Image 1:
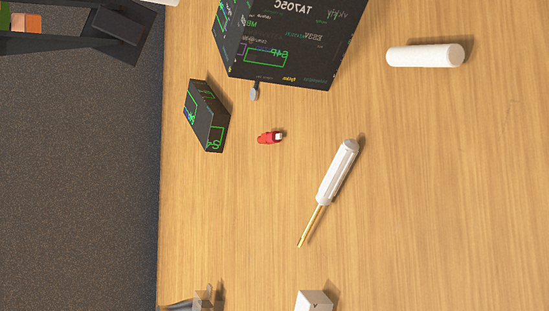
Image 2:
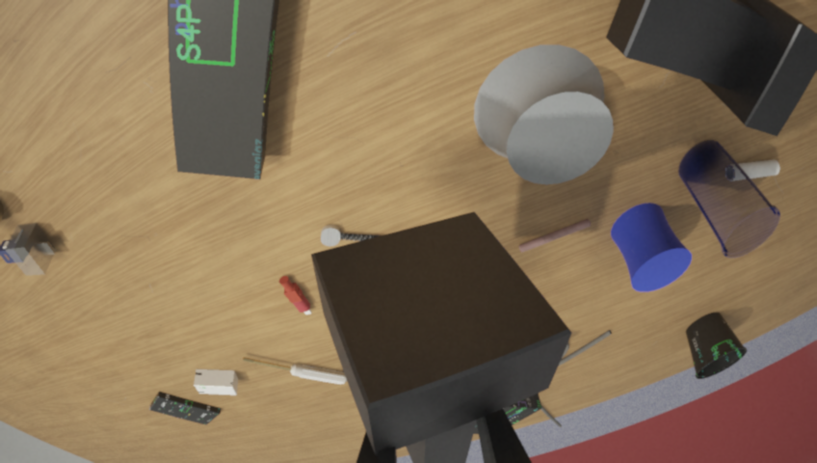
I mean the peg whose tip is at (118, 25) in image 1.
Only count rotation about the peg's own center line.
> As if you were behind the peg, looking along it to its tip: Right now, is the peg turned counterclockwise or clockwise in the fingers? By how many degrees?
20 degrees counterclockwise
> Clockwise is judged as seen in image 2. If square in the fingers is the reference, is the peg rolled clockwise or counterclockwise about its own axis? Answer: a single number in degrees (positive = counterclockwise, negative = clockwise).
+20
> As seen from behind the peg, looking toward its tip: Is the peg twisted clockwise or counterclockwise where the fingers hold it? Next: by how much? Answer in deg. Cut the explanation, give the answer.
20 degrees counterclockwise
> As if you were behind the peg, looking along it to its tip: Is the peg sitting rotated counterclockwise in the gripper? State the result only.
Yes
